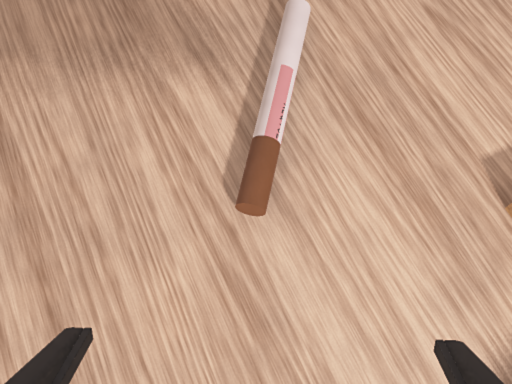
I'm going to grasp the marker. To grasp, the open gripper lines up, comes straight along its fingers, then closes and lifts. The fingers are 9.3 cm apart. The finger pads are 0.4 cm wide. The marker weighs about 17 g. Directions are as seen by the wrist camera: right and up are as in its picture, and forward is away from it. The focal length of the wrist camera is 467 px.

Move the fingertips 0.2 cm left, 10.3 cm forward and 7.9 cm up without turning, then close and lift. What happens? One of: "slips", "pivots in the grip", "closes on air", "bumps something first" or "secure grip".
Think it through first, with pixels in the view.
Open fingertips: (161, 110) and (350, 114)
Their height above the table: 3.6 cm
Way in: clear.
Between the pads: nothing. They close 2.6 cm to the side of it.
Answer: closes on air

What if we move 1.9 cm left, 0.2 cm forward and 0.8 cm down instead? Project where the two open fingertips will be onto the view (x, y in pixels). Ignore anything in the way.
(27, 360) and (360, 372)

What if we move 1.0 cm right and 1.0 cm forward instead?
(140, 322) and (457, 333)

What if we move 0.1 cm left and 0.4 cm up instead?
(89, 318) and (429, 330)

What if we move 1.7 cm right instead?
(155, 332) and (496, 344)

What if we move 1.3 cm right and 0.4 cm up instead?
(142, 317) and (482, 329)
